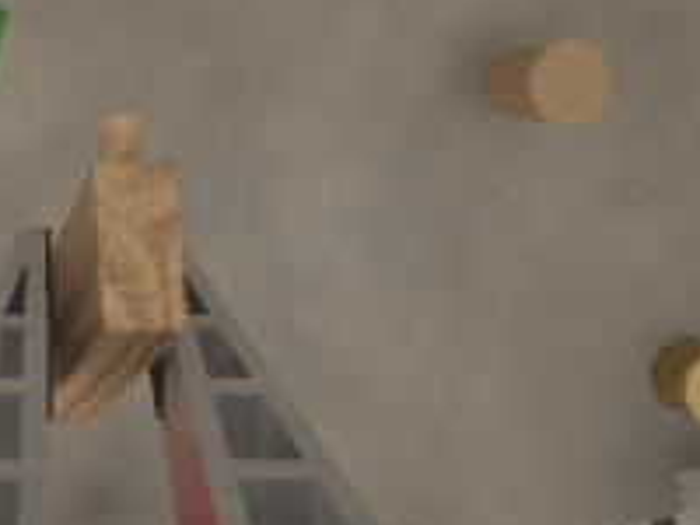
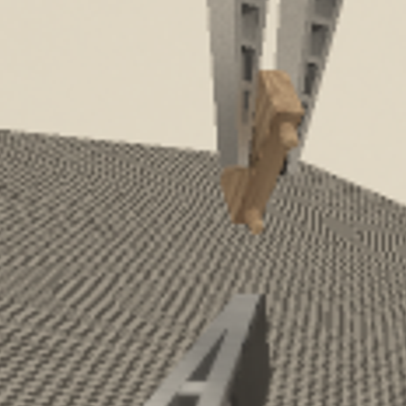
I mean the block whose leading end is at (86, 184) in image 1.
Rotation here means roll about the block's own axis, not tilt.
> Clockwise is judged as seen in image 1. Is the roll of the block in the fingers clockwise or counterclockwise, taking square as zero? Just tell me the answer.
Clockwise

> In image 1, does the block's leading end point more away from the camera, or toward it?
Away

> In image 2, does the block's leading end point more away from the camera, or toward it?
Toward

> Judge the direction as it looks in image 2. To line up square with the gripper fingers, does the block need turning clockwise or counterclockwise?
Clockwise

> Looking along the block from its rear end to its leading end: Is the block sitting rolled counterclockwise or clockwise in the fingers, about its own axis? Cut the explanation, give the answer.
Clockwise

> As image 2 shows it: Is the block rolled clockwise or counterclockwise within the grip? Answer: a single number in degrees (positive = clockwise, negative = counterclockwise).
-9
